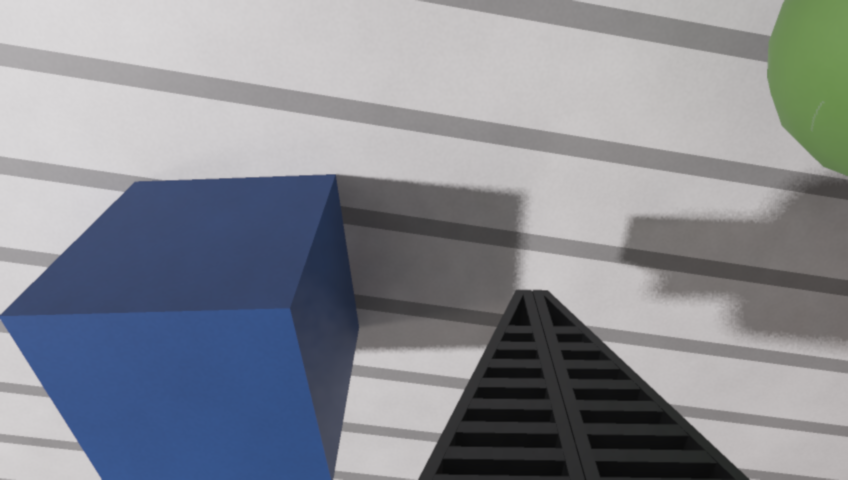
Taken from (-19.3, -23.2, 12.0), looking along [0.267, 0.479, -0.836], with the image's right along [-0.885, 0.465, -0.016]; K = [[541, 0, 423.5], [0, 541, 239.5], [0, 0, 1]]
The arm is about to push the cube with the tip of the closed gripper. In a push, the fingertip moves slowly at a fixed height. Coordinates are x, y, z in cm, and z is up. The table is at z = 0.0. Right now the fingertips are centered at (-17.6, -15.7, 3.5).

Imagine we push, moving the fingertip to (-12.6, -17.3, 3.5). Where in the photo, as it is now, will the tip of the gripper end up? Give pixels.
(282, 344)

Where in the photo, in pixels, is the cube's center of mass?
(227, 323)

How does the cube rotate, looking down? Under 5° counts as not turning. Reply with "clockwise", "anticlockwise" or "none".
none
